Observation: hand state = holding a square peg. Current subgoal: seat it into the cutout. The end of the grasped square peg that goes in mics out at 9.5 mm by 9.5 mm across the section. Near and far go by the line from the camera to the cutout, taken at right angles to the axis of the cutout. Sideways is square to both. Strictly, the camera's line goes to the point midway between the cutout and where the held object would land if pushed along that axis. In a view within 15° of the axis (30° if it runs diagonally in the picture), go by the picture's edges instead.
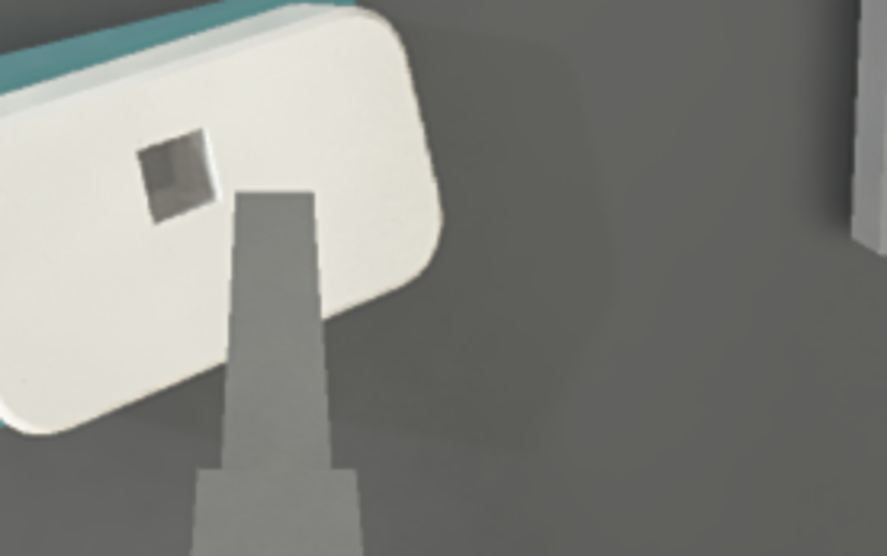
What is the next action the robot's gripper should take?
Tilt the square peg's rear end 27 degrees toward the top of the picture and 19 degrees further from the camera, pivoting on its tip. Twist it 10 degrees anticlockwise, as seen from its rear end. Move the square peg 2 mm toward the top of the picture and 3 mm further from the camera. Then slide it straight in.

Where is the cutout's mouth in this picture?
(179, 176)

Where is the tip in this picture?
(274, 226)

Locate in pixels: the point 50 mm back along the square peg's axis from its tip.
(276, 512)

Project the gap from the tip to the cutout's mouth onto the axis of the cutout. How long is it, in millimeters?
37 mm

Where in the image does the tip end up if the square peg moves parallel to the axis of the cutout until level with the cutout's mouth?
(156, 183)

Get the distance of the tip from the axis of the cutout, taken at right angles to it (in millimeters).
4 mm
